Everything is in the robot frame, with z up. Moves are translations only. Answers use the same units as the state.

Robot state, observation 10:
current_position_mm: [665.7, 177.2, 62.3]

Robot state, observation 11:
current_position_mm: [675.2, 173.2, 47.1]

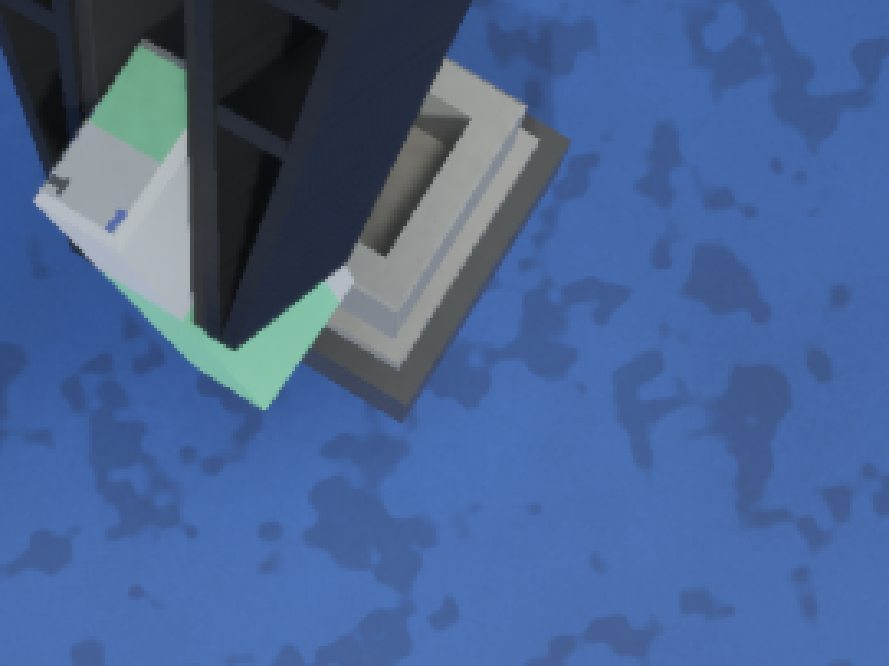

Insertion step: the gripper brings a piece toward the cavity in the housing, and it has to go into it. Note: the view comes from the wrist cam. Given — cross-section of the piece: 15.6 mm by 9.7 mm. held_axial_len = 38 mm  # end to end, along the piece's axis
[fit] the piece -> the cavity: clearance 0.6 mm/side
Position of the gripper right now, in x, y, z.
[675.2, 173.2, 47.1]
